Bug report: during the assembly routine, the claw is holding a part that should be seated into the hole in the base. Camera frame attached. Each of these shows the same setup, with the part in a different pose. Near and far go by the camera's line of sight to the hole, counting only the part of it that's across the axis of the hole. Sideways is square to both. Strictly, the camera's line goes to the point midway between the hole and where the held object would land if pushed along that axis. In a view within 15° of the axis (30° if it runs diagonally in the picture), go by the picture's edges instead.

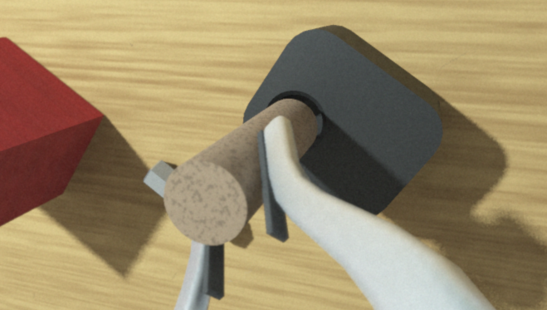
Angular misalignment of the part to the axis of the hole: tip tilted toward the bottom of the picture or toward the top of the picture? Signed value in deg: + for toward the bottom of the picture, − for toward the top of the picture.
0

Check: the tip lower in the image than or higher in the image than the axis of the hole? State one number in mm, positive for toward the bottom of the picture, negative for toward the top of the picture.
0
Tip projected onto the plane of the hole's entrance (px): [294, 122]

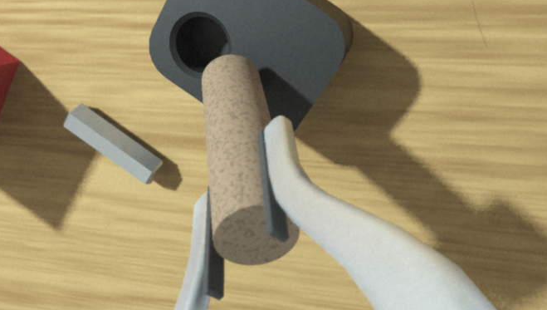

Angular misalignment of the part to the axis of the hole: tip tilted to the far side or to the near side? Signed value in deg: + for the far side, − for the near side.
13

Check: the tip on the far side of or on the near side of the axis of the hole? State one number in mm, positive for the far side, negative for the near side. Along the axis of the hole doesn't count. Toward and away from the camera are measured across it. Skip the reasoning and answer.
-7
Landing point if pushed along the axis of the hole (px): [237, 76]

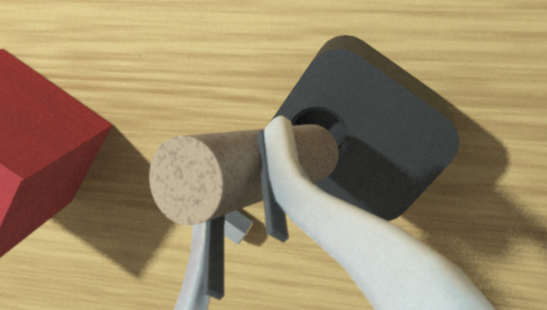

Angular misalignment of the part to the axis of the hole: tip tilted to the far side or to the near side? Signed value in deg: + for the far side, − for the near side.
10

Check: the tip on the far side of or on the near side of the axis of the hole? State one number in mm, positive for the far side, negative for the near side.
0
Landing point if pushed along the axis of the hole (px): [317, 136]

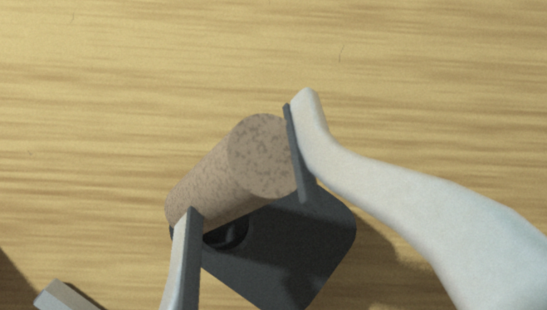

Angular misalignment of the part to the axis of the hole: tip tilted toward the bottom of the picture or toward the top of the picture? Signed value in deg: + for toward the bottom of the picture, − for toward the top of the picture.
17

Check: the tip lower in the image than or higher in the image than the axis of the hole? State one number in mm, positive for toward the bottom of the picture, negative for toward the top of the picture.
-8
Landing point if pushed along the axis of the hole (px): [196, 203]

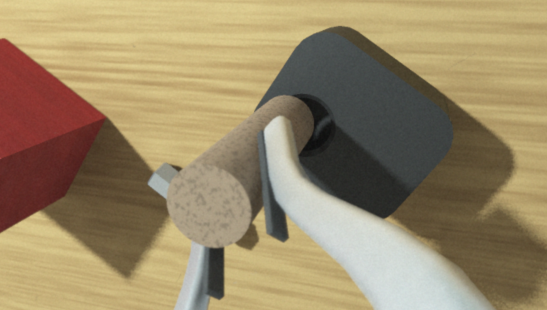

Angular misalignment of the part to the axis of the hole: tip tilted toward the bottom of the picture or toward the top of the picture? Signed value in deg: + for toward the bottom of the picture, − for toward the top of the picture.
-1

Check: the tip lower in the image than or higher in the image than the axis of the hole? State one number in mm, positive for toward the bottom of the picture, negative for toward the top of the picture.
-2
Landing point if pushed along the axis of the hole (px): [290, 119]

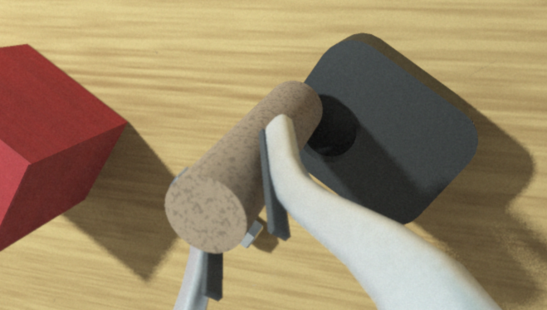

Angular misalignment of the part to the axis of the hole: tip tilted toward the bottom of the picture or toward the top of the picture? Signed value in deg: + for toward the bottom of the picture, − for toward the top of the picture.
-7

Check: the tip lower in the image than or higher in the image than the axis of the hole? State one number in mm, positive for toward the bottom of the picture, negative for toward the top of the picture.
-10
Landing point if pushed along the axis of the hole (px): [301, 102]

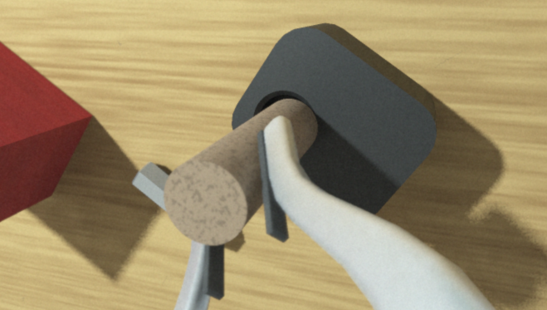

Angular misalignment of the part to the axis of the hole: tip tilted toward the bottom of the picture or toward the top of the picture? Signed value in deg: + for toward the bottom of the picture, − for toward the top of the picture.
0

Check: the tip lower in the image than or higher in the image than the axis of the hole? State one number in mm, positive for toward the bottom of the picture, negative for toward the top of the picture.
1
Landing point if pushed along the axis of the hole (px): [290, 126]
